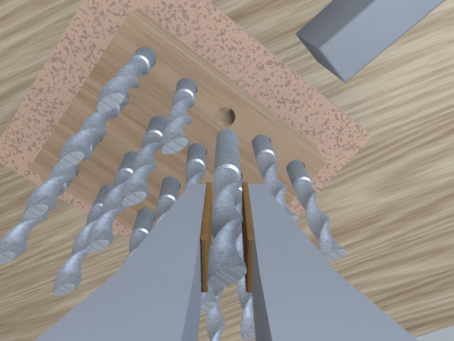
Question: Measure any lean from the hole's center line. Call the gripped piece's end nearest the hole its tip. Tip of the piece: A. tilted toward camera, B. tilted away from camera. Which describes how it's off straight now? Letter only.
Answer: B

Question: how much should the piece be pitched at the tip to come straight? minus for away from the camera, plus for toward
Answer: +3°

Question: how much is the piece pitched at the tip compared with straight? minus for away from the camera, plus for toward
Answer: -3°

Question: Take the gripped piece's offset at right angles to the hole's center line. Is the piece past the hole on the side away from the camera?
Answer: Yes

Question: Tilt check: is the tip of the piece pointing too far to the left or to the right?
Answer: right

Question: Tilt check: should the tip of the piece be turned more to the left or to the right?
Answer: left
